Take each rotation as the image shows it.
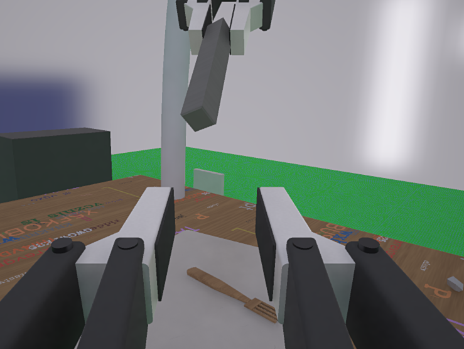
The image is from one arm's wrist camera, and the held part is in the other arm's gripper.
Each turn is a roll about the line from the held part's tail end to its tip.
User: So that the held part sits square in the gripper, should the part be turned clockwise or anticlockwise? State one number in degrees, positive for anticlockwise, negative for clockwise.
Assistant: -28
